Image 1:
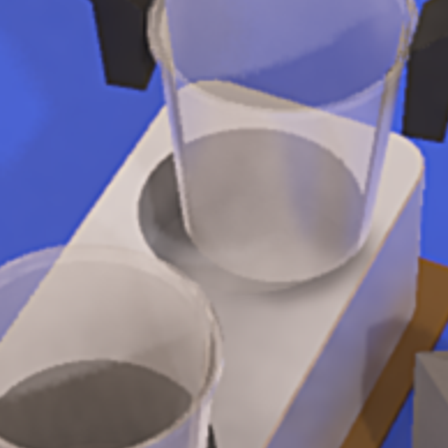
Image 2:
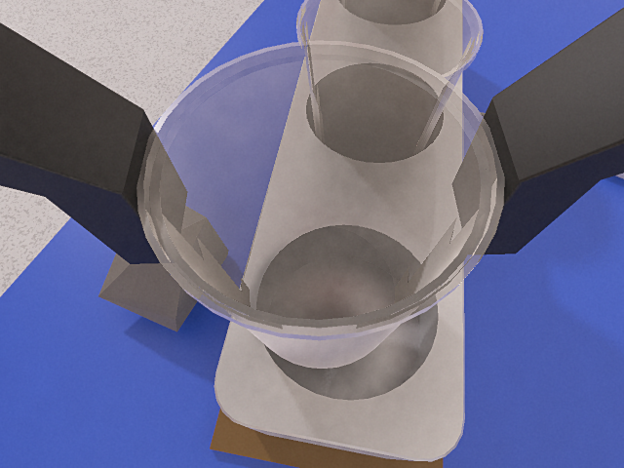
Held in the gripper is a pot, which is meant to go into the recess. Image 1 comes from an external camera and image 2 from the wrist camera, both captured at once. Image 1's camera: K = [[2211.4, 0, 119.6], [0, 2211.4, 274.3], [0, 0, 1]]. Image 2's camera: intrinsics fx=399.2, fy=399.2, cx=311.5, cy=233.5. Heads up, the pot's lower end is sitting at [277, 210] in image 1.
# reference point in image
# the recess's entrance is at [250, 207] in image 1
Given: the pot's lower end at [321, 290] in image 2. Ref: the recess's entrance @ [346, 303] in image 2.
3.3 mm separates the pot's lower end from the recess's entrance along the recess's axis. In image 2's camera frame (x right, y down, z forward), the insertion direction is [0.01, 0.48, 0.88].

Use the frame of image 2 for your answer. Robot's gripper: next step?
Shift the pot 7 mm to the right. Then slide it straight in.
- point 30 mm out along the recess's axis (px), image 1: [248, 106]
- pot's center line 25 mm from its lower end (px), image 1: [279, 126]
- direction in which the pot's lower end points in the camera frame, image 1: [0.04, 0.66, 0.75]
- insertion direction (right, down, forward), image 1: [0.05, 0.66, 0.75]
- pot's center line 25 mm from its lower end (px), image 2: [320, 247]
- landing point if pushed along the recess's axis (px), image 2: [321, 294]
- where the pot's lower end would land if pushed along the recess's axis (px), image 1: [277, 221]
